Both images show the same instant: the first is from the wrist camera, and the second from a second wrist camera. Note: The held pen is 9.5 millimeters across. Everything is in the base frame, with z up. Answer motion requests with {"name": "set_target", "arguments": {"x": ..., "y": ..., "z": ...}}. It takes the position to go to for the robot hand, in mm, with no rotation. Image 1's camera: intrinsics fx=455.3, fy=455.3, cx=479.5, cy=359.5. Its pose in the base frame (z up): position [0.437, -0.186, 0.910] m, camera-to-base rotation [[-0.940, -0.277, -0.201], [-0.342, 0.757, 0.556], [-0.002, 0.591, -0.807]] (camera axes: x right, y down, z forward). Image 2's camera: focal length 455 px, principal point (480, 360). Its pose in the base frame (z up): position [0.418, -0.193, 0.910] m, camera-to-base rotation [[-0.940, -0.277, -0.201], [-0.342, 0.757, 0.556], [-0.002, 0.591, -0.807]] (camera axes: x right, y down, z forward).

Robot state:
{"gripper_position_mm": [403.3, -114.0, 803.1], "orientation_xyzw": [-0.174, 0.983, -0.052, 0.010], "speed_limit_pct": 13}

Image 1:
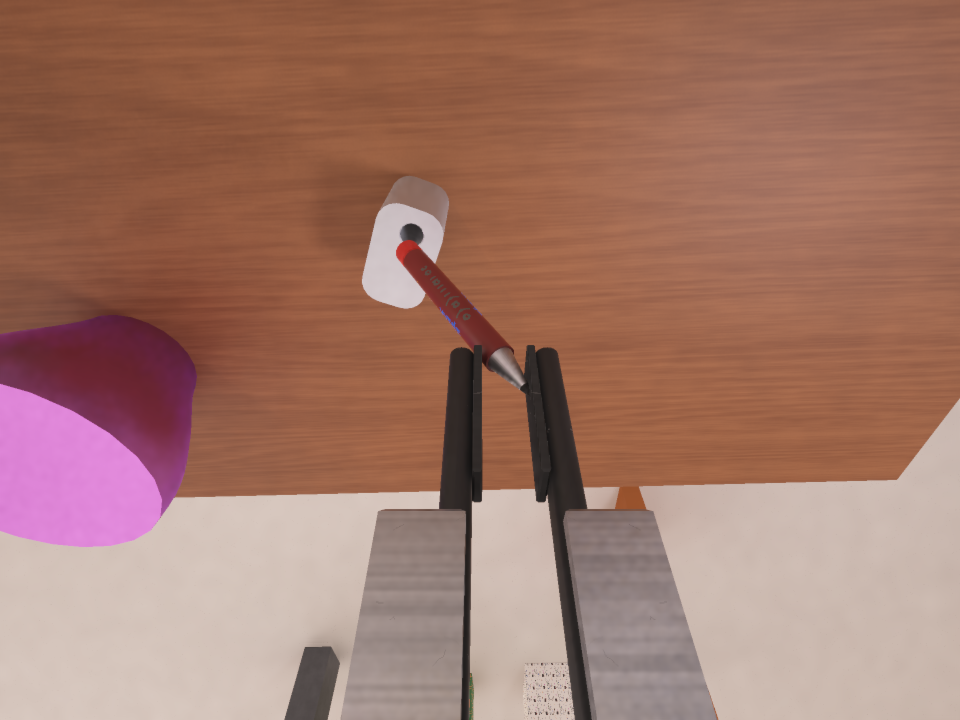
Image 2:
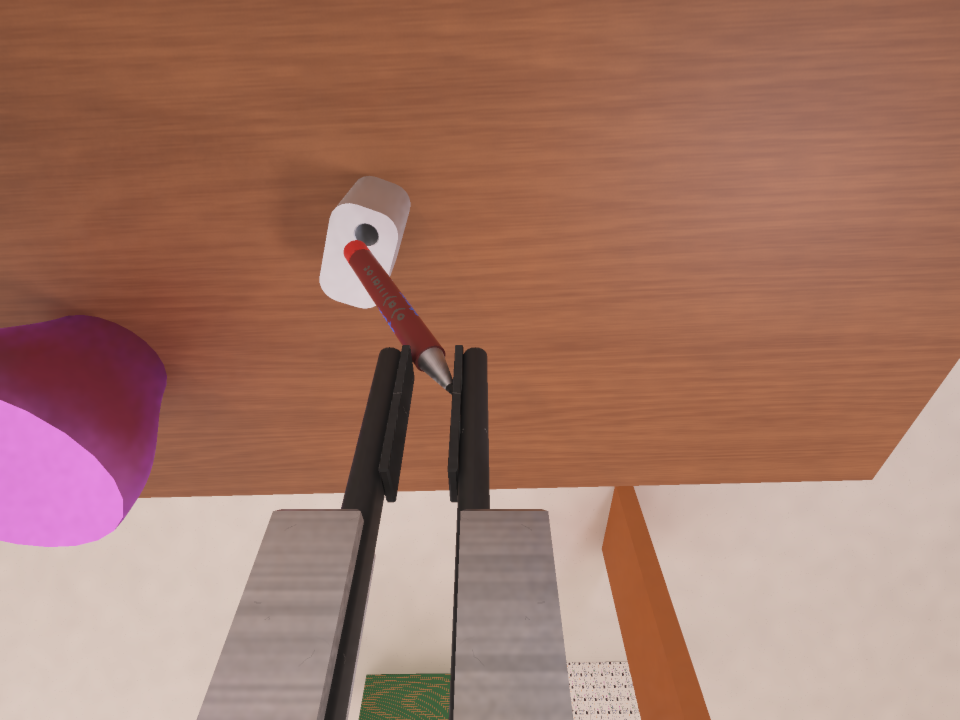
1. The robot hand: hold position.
{"name": "set_target", "arguments": {"x": 403.3, "y": -114.0, "z": 803.1}}
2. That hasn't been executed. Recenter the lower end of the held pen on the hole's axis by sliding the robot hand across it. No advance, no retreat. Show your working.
Now at [403.3, -114.0, 803.1]
Move by [0.1, 4.7, 0.0]
x: 403.3 + 0.1 = 403.4
y: -114.0 + 4.7 = -109.3
z: 803.1 + 0.0 = 803.1
Answer: {"name": "set_target", "arguments": {"x": 403.4, "y": -109.3, "z": 803.1}}
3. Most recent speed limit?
13%
